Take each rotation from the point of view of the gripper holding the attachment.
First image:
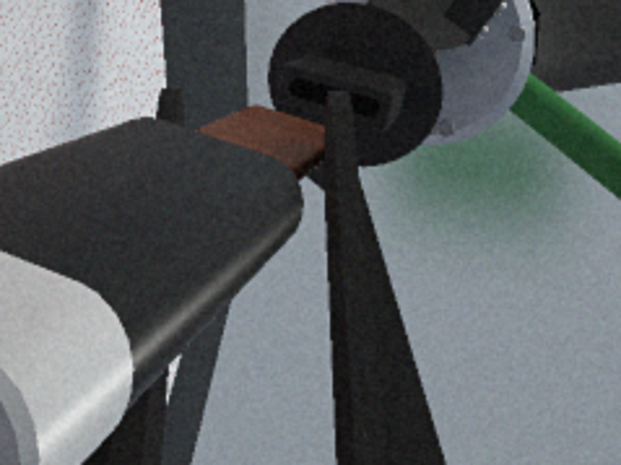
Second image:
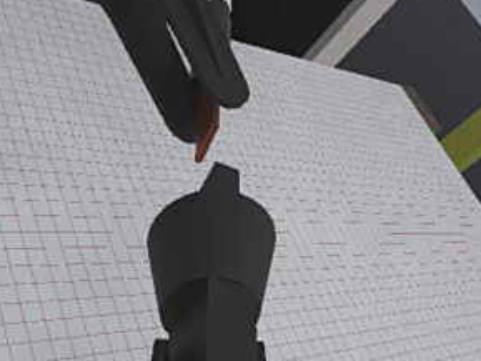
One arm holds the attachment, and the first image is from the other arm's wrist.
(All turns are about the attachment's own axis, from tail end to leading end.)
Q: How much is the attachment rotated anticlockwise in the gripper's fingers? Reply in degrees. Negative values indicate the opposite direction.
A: -23
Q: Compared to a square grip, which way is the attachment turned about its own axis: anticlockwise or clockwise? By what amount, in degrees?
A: Clockwise, 23 degrees
